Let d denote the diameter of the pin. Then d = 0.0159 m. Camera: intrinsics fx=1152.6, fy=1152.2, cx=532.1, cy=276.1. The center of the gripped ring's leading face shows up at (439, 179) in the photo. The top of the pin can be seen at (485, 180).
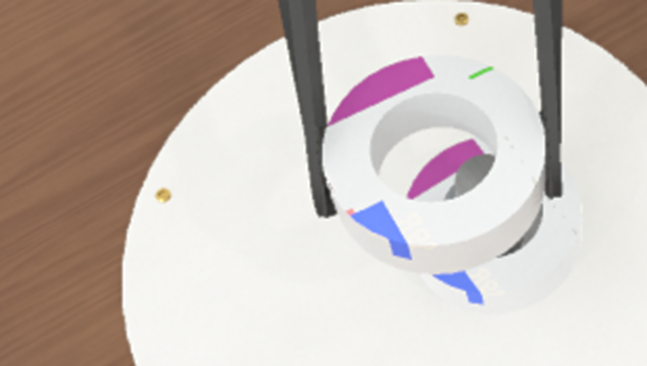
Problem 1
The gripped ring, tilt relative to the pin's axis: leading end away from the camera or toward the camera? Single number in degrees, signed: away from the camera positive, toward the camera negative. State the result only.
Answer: 0
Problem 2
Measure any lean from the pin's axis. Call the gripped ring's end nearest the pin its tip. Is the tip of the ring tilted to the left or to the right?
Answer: The tip is tilted to the left.
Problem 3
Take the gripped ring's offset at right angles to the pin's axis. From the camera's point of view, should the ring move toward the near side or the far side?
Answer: Toward the far side.
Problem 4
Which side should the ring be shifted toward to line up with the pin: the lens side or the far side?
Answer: the far side
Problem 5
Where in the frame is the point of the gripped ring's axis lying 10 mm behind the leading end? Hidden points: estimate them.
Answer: (435, 155)
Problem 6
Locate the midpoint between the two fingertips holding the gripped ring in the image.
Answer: (441, 207)
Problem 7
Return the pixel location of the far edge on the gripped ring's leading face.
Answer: (419, 93)
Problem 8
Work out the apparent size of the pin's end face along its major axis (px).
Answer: 62
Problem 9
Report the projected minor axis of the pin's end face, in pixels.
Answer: 54
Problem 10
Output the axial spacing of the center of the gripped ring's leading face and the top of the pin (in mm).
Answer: 30.2
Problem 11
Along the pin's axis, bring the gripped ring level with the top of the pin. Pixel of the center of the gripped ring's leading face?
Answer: (455, 238)
